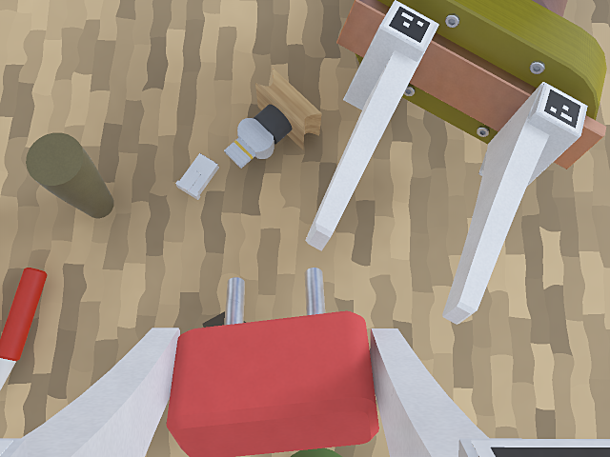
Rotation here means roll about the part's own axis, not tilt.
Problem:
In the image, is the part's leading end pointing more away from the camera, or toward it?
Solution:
away

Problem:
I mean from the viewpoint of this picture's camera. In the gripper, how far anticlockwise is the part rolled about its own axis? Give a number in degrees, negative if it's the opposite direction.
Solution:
9

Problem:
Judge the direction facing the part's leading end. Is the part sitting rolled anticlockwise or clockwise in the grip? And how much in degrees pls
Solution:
9° clockwise
